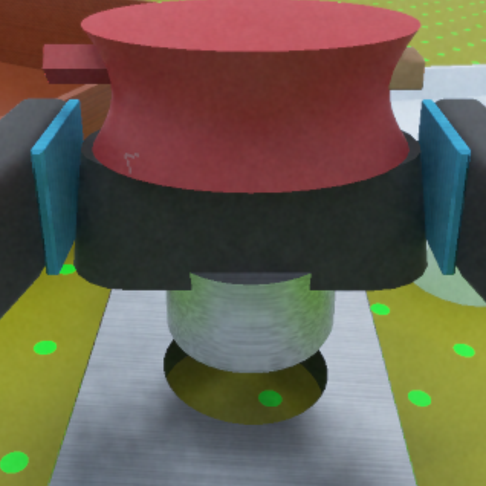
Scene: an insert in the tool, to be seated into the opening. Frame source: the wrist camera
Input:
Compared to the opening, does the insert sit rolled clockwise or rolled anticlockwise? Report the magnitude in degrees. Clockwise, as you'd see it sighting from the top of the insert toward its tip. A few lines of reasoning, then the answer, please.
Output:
Across its tip, its midline runs from (172, 320) to (328, 320)
Matched to the opening, that would run from (172, 320) to (328, 320)
So it's rolled about 0°
So: 0°
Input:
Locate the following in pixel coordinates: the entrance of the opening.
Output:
(246, 364)
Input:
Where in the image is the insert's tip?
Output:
(250, 320)
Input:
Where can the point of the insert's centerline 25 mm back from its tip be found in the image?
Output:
(250, 190)
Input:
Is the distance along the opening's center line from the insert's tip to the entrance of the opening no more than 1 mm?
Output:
no
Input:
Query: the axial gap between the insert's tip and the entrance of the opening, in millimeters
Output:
9.4
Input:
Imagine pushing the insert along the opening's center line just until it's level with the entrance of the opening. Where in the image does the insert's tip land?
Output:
(246, 364)
